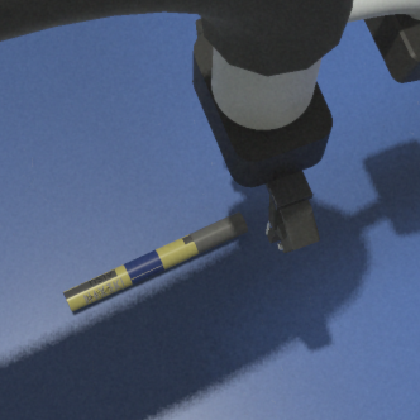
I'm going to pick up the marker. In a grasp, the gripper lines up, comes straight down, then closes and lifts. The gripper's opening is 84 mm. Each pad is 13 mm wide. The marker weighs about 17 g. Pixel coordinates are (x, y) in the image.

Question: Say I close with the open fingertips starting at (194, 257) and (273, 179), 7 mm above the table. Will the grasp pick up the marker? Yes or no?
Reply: No
